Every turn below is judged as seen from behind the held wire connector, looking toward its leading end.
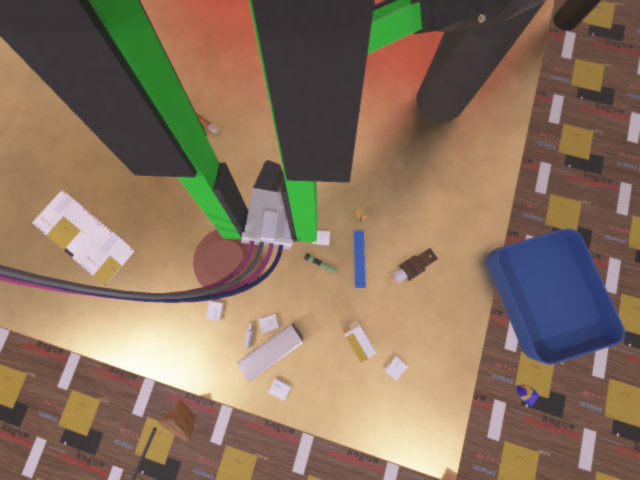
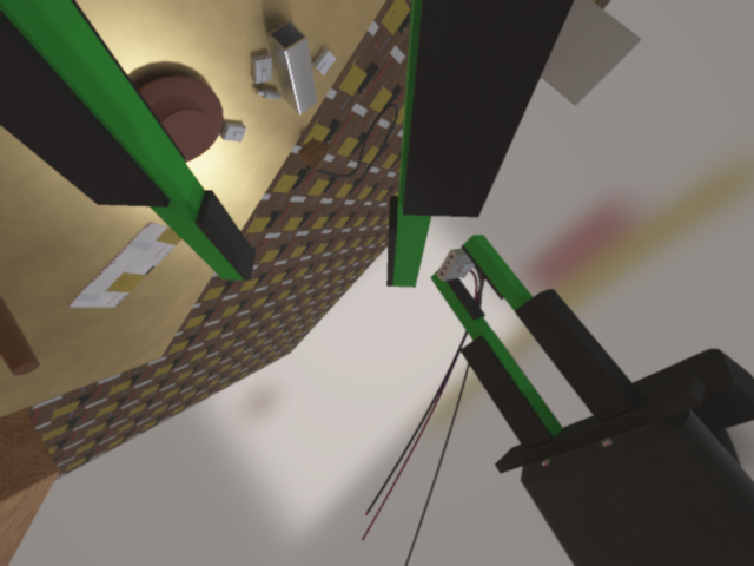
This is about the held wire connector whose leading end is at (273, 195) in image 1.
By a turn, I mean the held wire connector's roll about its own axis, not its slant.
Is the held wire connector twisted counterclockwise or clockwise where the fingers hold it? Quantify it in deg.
15 deg clockwise
